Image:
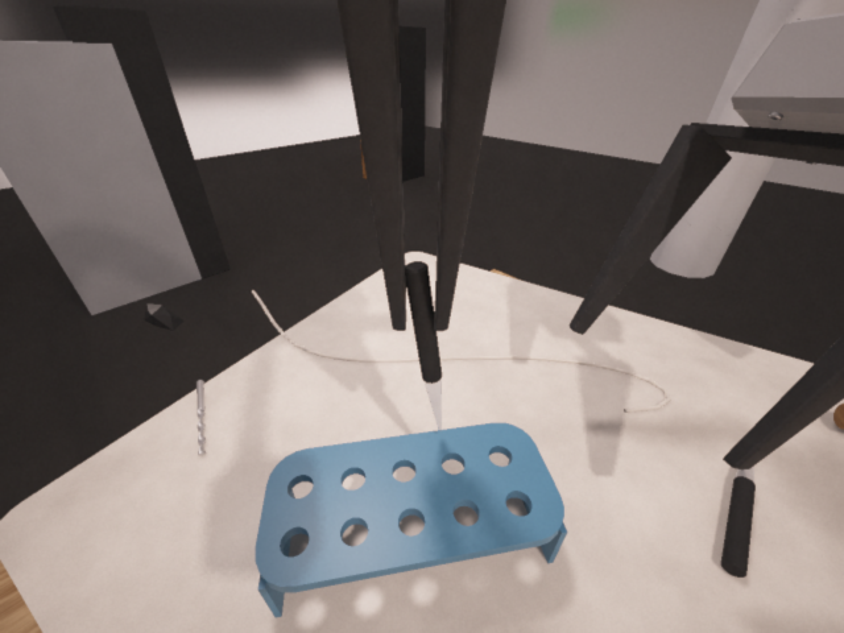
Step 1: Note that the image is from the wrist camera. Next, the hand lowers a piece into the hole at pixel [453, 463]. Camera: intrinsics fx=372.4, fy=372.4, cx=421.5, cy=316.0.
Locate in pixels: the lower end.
(440, 430)
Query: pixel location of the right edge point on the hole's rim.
(465, 464)
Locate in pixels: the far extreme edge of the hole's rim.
(453, 452)
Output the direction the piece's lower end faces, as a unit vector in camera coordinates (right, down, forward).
[0.13, 0.83, 0.55]
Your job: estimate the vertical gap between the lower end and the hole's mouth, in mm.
6 mm
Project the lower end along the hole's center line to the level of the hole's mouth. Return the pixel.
(439, 437)
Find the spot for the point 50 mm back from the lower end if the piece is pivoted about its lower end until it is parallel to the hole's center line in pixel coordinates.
(444, 361)
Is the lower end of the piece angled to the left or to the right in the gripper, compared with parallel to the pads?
Right
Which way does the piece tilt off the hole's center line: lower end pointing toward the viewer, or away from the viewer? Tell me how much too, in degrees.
Toward, 1°
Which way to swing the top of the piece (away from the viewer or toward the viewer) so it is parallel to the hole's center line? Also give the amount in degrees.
Toward, 1°
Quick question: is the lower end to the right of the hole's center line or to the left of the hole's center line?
Left
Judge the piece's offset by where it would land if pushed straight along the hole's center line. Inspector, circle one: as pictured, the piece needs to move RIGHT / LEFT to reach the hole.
Right
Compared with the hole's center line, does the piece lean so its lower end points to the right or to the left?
Right
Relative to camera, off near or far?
Far
